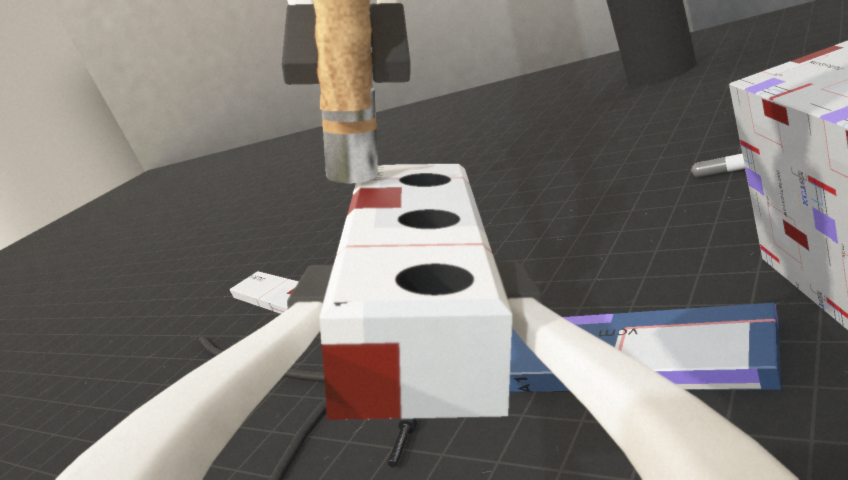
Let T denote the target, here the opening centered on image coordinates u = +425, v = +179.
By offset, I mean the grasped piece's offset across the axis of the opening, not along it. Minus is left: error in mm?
-19.9 mm
